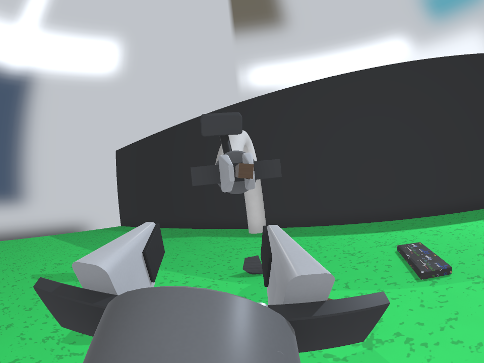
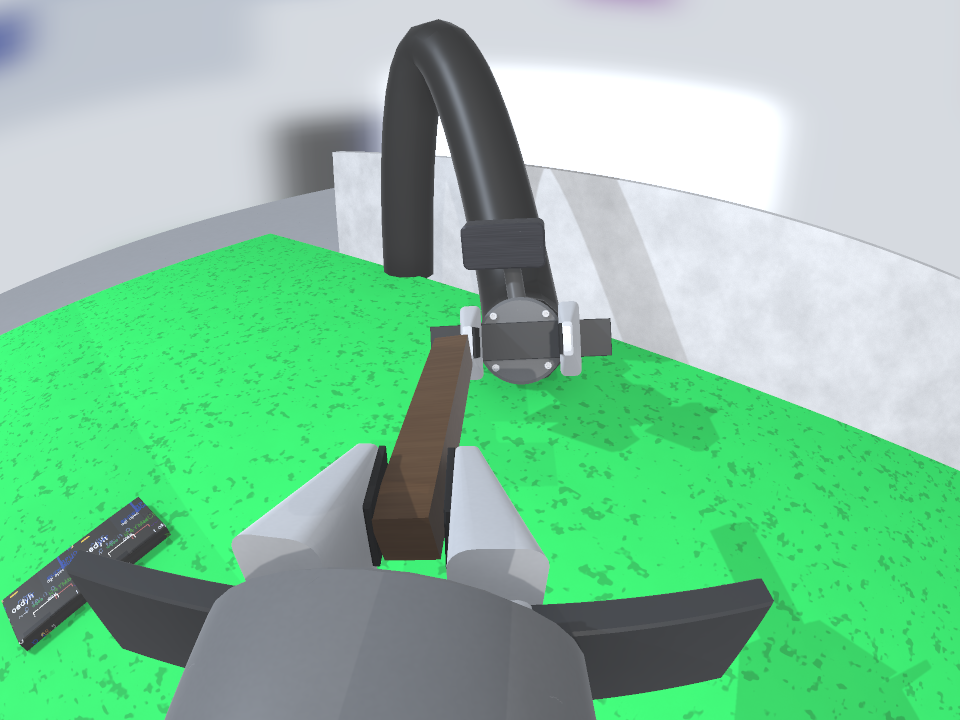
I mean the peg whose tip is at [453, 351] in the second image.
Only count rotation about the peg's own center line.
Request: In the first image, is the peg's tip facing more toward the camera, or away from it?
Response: Toward
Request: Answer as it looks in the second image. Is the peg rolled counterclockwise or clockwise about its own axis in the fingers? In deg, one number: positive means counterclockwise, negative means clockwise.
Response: 10
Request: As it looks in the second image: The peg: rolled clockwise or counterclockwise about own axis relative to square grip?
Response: Counterclockwise
